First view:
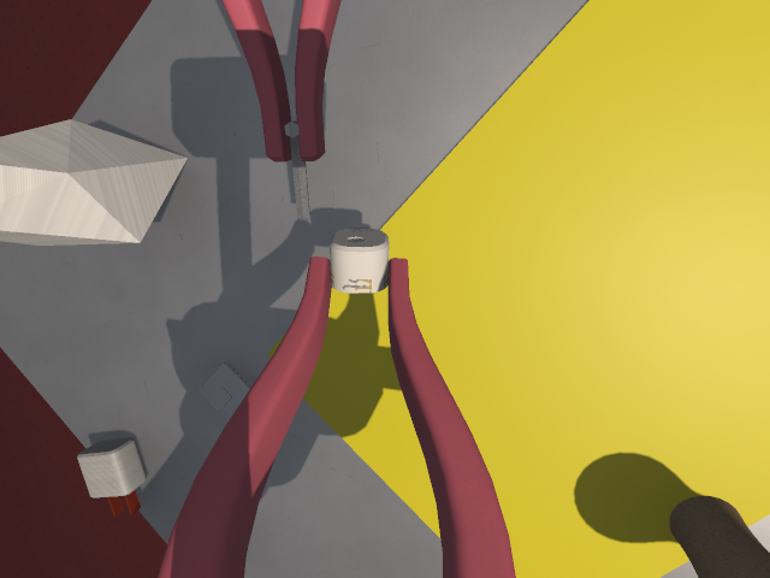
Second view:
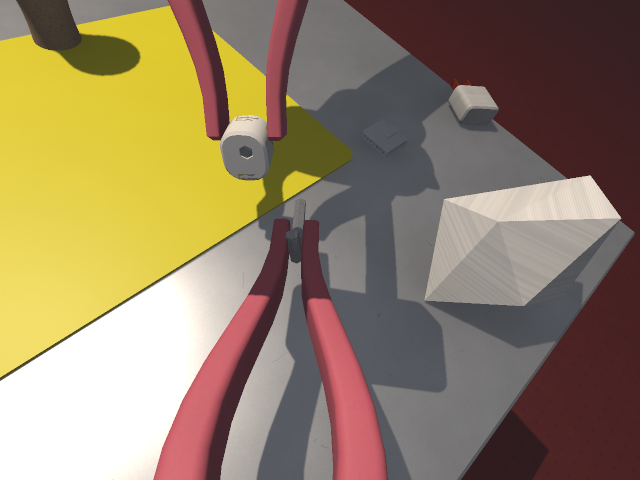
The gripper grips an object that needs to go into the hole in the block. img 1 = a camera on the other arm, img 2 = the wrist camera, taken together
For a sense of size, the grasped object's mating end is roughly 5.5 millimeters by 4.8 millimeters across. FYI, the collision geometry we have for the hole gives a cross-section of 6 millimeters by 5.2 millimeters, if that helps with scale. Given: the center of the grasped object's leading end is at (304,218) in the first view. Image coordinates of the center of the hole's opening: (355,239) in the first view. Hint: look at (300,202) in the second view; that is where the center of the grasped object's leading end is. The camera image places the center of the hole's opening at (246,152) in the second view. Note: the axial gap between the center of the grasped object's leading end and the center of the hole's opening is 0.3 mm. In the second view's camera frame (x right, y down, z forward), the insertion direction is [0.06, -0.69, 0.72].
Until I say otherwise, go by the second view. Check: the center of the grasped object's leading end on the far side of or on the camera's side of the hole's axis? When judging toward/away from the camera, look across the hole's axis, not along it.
Far side
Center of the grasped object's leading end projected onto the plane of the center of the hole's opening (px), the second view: (300,201)
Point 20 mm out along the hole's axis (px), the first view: (355,180)
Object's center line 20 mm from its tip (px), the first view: (299,165)
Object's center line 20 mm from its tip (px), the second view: (298,231)
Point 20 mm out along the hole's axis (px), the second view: (235,179)
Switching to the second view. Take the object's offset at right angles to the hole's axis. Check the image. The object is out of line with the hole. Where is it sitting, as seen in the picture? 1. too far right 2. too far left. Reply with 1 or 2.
1
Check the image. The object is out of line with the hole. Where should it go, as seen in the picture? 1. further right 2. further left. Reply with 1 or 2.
2
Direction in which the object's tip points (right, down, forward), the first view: [0.02, 0.93, 0.38]
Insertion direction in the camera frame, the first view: [-0.02, 0.91, 0.41]
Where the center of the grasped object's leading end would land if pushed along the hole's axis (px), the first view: (304,218)
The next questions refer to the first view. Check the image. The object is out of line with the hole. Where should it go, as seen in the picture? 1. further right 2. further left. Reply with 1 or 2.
1
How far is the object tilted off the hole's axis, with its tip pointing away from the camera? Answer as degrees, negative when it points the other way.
-2
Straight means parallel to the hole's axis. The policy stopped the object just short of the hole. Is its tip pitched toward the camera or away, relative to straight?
Its tip is pitched toward the camera.
